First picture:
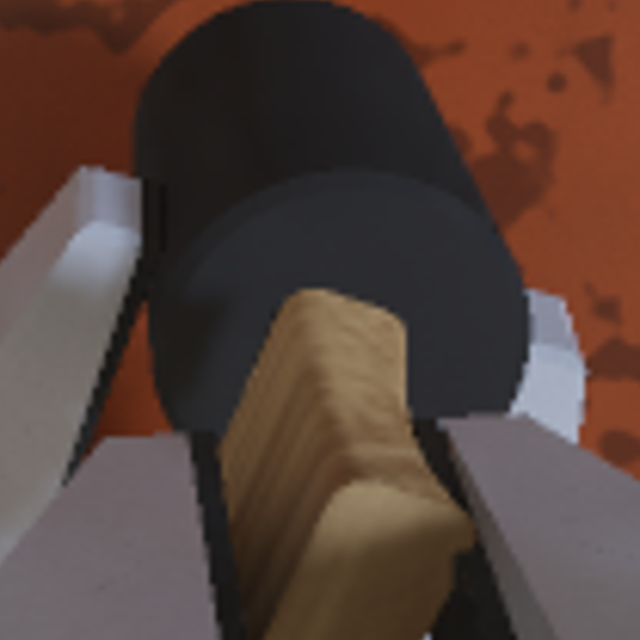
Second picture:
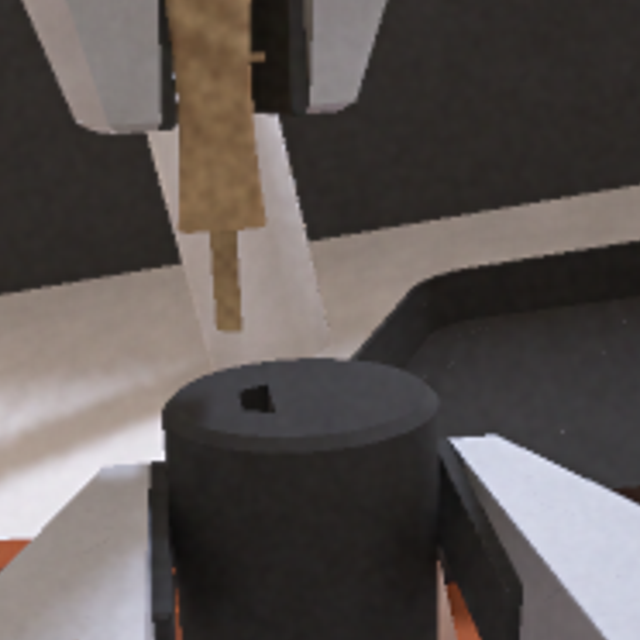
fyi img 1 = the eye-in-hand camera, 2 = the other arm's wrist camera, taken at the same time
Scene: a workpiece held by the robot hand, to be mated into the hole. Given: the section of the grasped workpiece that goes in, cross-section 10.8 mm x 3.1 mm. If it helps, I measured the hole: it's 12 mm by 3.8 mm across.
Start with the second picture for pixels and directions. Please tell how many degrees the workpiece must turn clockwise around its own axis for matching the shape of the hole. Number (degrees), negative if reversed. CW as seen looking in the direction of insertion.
-3.1
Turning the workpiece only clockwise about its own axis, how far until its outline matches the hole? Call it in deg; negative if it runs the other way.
-3.1
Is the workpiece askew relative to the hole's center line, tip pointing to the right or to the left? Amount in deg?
0.0°
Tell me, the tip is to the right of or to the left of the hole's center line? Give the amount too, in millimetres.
Left, 2.7 mm
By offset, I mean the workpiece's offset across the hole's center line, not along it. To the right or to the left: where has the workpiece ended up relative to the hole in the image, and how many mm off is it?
To the left, 2.7 mm
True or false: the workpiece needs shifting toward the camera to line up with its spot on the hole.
True
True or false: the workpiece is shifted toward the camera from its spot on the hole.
False
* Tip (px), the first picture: (279, 353)
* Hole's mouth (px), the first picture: (283, 351)
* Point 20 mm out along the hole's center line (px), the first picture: (308, 462)
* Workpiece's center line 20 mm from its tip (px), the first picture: (306, 471)
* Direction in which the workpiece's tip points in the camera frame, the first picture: [-0.02, -0.47, 0.88]
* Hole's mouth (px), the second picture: (255, 399)
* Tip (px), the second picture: (229, 322)
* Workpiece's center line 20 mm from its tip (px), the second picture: (218, 155)
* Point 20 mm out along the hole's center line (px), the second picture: (246, 235)
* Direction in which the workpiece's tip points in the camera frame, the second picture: [0.08, 0.94, 0.34]
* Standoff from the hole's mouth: 8.9 mm
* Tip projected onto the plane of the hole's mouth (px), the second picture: (233, 392)
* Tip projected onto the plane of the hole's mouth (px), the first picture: (269, 307)
